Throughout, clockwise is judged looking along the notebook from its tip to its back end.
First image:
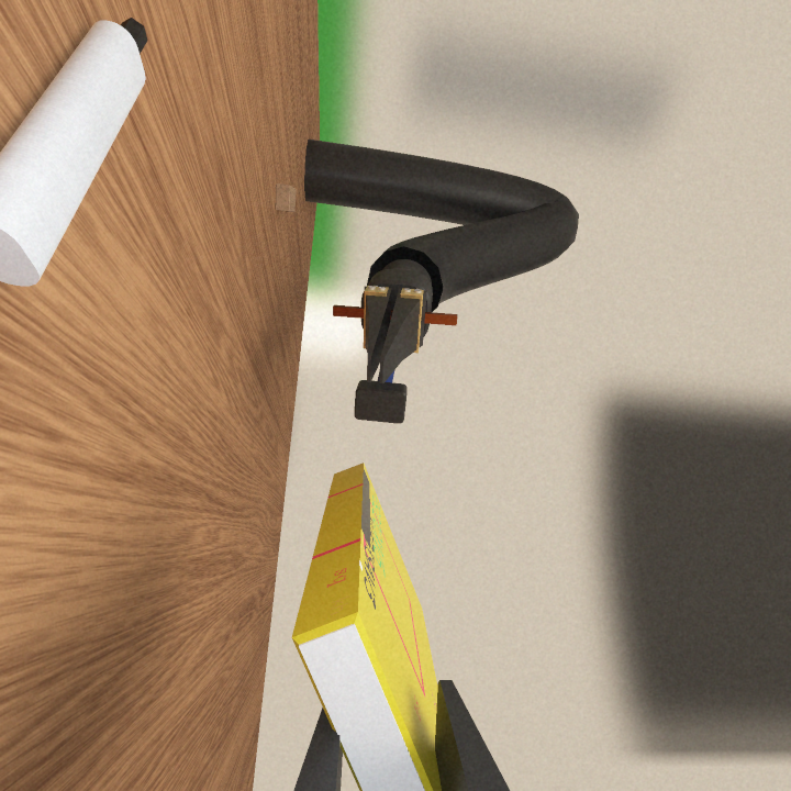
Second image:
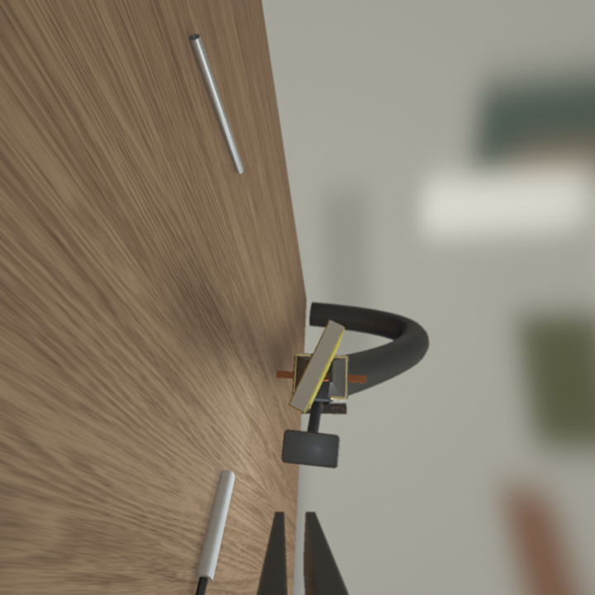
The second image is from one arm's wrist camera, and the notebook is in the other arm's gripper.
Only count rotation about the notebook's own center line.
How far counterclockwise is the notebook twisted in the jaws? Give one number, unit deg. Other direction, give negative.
-23.0
